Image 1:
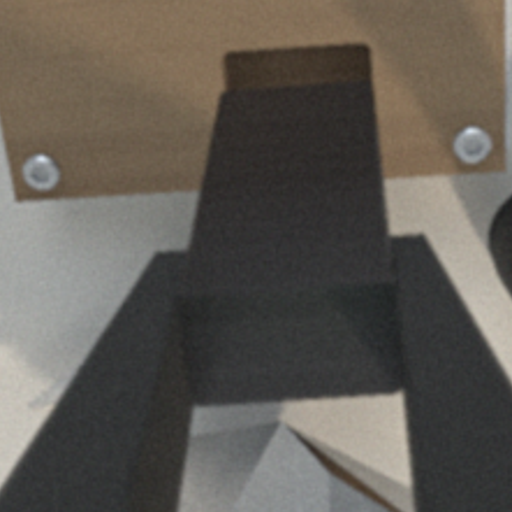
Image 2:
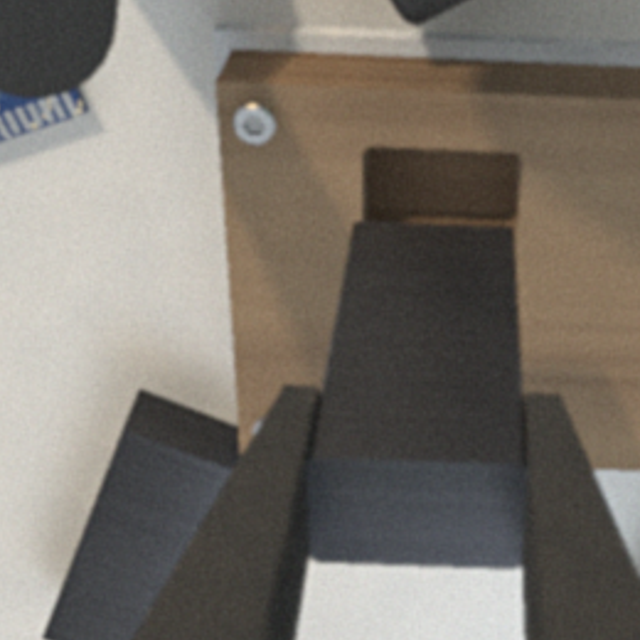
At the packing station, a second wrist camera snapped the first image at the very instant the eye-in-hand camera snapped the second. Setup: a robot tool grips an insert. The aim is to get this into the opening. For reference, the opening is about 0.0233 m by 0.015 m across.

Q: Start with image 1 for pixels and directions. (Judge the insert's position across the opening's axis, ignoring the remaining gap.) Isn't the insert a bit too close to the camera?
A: Yes
